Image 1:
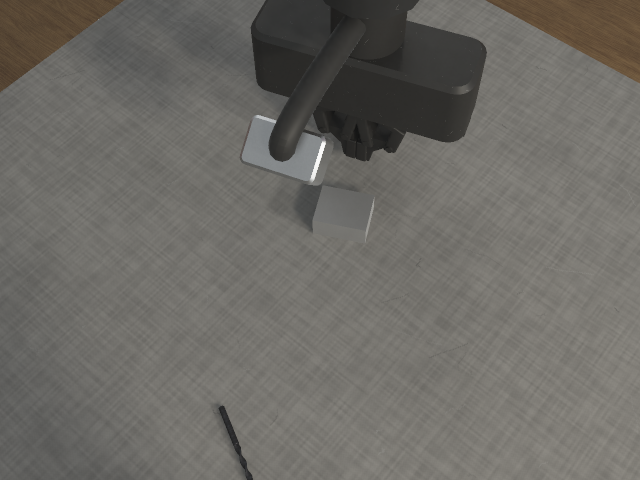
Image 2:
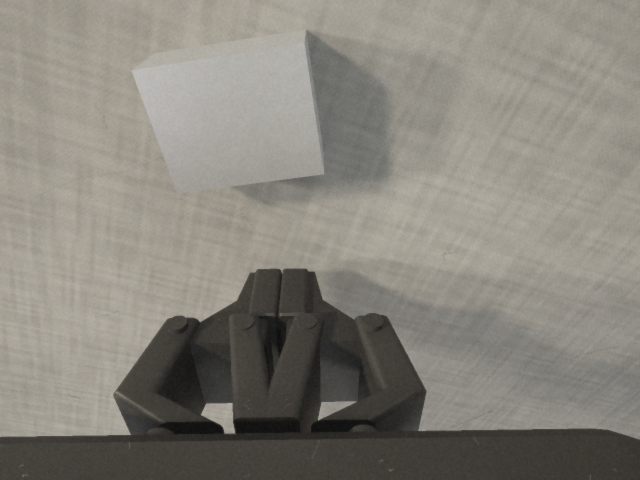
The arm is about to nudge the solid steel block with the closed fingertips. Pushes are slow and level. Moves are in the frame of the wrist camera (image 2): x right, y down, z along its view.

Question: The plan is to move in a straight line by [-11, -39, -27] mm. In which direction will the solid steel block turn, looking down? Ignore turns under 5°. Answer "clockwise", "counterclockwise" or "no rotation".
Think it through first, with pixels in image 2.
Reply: The push goes from [284, 302] to [225, 142].
In image 2, it goes mostly up.
The center of mass is at [239, 113]. Projected to the push's height, it's at [237, 118].
The push's line passes left of the center of mass.
Pushing up, left of the center of mass, turns it clockwise.
Answer: clockwise

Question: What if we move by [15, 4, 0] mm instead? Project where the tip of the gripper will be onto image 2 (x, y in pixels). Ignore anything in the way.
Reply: [335, 314]

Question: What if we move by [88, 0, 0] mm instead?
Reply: [591, 302]

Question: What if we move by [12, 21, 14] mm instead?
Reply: [325, 362]
